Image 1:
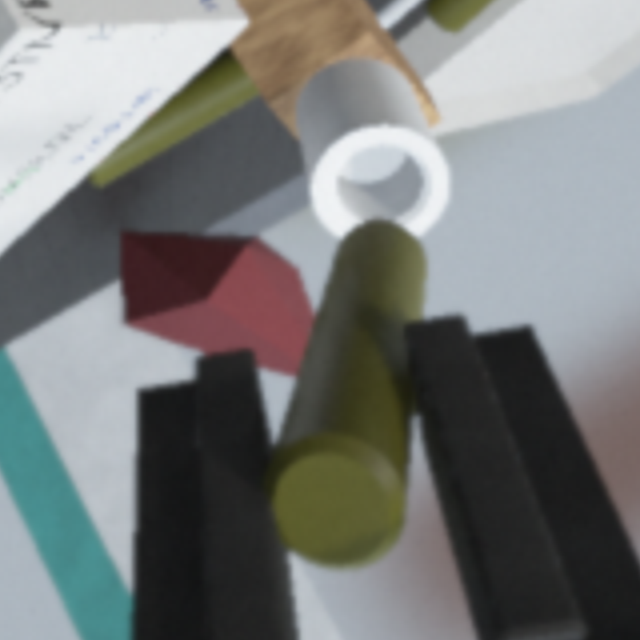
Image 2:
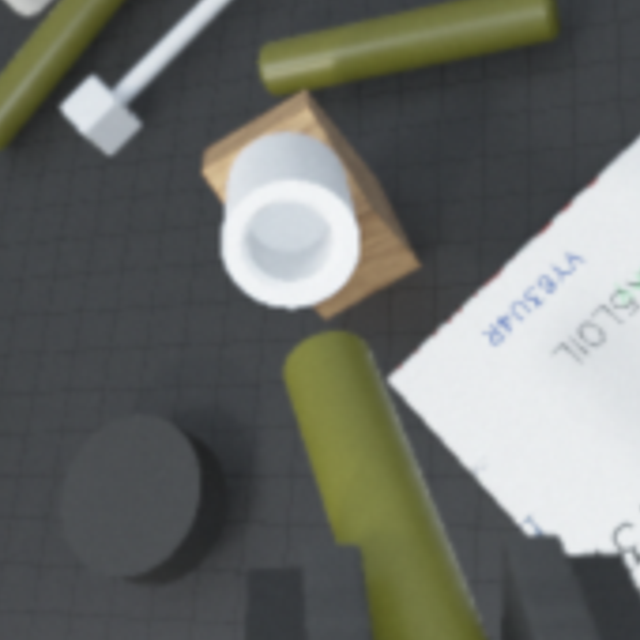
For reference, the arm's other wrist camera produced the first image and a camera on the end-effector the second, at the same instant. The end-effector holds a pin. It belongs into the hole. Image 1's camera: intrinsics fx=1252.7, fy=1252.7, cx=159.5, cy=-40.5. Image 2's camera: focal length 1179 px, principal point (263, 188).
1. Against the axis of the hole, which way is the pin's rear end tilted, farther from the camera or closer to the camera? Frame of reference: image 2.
farther
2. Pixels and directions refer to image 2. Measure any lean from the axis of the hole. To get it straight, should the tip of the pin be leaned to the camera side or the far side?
Lean it 17° to the far side.
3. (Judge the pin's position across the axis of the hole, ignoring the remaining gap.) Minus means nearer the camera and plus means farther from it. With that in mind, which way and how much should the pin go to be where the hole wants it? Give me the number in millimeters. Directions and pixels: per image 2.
-5.8 mm
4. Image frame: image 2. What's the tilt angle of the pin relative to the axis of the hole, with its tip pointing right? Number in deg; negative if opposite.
-10
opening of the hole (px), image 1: (380, 187)
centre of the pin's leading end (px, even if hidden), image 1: (381, 260)
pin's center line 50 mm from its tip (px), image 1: (346, 439)
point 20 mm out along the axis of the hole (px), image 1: (405, 261)
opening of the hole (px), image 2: (290, 244)
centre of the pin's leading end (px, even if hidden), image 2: (325, 359)
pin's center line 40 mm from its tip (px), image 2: (418, 614)
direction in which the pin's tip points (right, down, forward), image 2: [-0.20, -0.56, 0.80]
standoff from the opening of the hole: 27.1 mm
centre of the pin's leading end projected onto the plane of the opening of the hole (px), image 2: (316, 277)
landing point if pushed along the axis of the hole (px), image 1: (351, 159)
